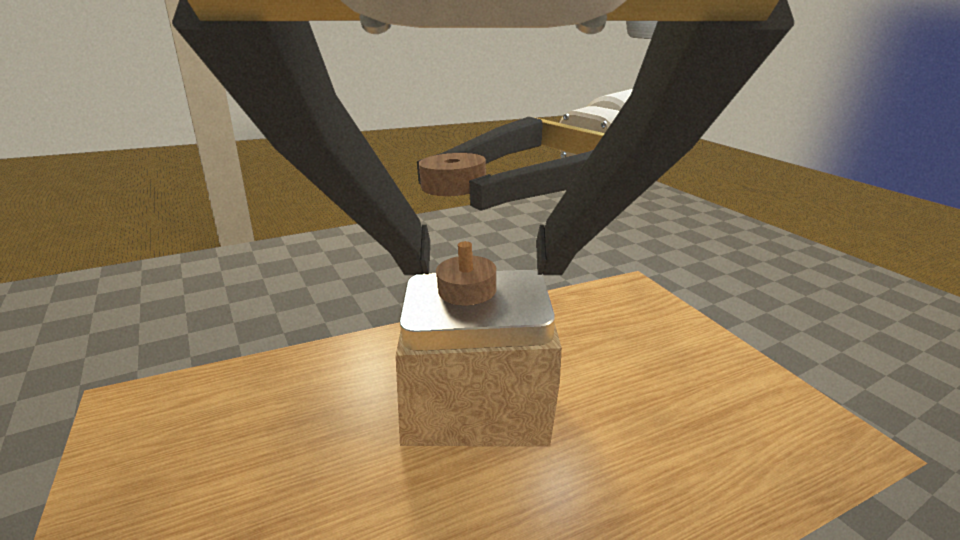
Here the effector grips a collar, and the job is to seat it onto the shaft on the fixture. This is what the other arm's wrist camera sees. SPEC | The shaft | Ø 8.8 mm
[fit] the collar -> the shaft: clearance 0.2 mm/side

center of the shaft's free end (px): (464, 244)
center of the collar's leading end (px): (453, 186)
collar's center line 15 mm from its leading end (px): (452, 161)
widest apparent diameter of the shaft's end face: 14 px
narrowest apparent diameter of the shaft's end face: 6 px
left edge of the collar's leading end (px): (421, 188)
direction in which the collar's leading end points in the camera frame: [0.05, 0.90, 0.43]
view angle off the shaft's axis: 65°
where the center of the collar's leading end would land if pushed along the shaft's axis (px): (457, 241)
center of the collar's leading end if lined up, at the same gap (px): (461, 188)
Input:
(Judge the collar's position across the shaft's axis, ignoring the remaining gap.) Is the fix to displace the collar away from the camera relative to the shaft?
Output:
No
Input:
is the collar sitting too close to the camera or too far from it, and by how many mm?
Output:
too far from the camera, 4 mm
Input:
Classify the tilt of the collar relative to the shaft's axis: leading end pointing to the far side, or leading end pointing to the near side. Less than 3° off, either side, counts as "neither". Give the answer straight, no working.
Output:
neither
